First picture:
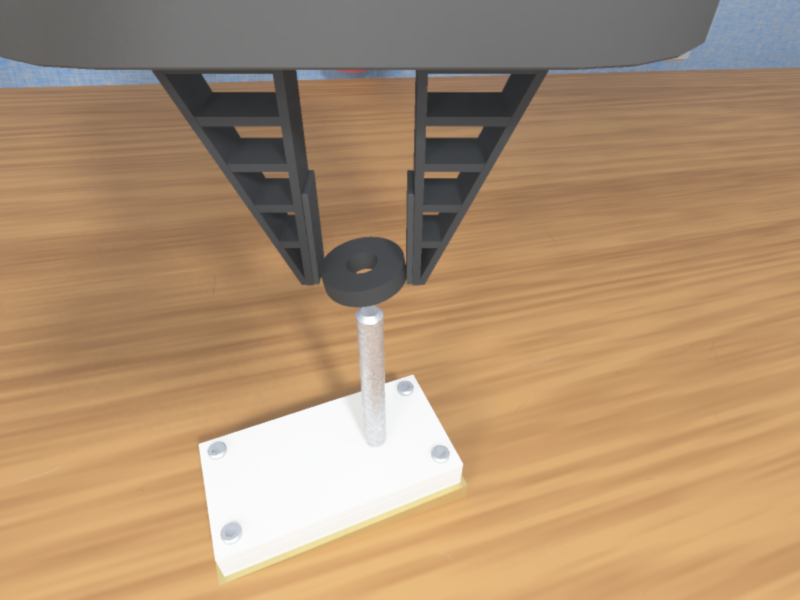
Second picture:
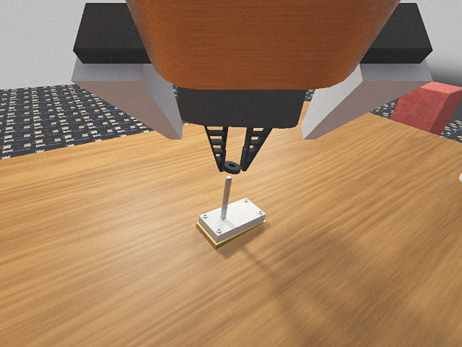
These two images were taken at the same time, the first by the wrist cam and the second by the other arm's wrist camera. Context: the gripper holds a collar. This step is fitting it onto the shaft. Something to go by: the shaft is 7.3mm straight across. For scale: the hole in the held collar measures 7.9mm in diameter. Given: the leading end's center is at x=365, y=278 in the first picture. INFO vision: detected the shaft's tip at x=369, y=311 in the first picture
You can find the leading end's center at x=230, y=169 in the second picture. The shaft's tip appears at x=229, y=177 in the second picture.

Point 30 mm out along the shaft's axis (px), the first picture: x=364, y=214
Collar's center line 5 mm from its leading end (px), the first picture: x=362, y=263
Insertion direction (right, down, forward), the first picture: [0.00, 0.75, 0.66]
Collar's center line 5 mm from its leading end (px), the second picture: x=232, y=165
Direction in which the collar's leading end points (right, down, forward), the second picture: [-0.26, 0.86, 0.43]
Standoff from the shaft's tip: 10.3 mm
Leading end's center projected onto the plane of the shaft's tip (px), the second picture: x=229, y=177
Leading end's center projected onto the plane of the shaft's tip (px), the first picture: x=367, y=308
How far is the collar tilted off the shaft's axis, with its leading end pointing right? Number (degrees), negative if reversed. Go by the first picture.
+8.3
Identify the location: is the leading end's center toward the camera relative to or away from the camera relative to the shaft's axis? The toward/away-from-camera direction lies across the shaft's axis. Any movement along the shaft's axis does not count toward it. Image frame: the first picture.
Away
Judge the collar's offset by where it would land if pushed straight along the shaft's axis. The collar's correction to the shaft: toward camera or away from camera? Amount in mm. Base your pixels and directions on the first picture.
Toward camera, 0.9 mm.
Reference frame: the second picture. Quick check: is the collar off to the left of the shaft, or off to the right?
It's off to the right.
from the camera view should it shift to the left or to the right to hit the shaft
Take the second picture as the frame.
to the left
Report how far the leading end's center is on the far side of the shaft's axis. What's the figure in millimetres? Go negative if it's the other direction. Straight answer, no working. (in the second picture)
-0.6
